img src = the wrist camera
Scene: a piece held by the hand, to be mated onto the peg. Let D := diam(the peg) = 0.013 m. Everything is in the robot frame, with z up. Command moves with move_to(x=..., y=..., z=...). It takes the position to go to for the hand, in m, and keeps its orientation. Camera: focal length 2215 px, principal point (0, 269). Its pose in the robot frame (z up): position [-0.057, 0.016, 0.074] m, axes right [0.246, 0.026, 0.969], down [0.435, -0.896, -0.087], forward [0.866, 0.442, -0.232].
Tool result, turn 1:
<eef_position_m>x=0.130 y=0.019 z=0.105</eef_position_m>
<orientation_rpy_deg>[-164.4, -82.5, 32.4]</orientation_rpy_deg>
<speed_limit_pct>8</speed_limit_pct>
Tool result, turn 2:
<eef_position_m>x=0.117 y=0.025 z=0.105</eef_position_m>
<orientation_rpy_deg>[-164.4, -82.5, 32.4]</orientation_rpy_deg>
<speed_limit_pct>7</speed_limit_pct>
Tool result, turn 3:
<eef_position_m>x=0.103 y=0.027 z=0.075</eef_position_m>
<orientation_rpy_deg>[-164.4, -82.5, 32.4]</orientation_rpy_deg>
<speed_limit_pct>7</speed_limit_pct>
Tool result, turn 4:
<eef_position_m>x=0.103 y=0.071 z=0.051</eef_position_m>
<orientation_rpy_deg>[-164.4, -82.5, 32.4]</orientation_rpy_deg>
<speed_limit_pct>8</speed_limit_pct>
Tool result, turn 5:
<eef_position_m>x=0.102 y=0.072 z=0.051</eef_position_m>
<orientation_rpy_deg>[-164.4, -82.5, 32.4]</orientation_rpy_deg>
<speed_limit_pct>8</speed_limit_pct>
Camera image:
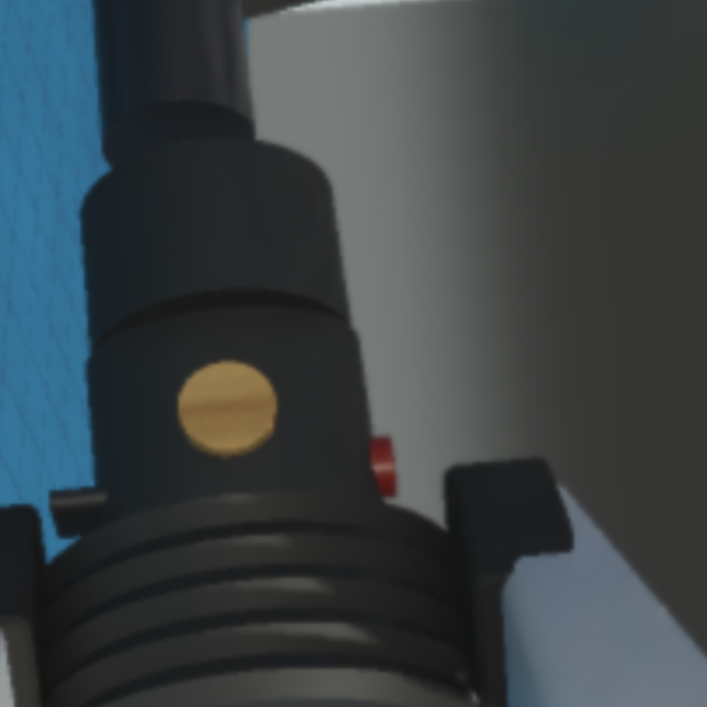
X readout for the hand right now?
0.102

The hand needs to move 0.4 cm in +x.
move_to(x=0.106, y=0.072, z=0.051)

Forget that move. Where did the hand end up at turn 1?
x=0.130 y=0.019 z=0.105
